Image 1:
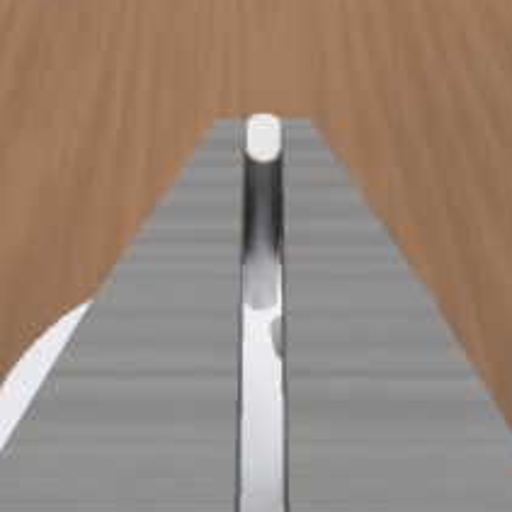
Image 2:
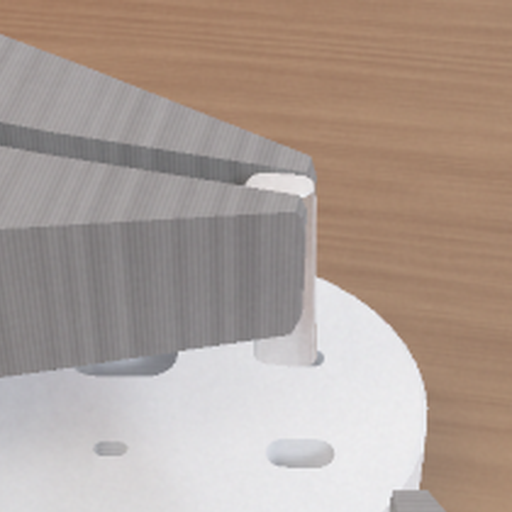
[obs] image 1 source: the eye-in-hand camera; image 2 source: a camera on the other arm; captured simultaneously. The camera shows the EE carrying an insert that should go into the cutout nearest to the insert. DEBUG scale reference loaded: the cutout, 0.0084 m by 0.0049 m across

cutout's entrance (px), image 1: (291, 337)
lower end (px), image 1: (260, 288)
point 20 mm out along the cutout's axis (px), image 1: (294, 220)
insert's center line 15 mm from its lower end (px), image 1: (262, 196)
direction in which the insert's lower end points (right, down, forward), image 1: [-0.02, 0.72, 0.69]
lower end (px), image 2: (285, 355)
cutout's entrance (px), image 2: (300, 453)
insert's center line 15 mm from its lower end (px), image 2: (282, 252)
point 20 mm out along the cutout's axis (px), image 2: (305, 324)
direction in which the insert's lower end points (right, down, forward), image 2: [0.07, 0.64, 0.76]
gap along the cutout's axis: 11.7 mm
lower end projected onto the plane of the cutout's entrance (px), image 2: (283, 428)
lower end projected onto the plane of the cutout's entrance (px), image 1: (260, 354)
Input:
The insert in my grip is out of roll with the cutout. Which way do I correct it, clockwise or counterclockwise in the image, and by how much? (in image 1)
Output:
Counterclockwise, by 9°.
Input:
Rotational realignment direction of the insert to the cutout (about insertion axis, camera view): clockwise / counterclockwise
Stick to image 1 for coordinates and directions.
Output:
counterclockwise
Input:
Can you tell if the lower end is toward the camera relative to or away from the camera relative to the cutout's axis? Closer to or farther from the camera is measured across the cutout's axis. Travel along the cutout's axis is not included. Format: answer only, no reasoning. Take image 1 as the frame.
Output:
toward
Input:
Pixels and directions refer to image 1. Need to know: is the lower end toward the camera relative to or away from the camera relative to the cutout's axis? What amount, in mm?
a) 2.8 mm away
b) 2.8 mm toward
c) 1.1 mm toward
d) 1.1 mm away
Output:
b
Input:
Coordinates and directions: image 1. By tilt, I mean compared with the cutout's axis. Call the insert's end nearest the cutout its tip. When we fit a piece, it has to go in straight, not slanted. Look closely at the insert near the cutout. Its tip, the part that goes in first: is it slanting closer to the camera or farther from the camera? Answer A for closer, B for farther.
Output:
B
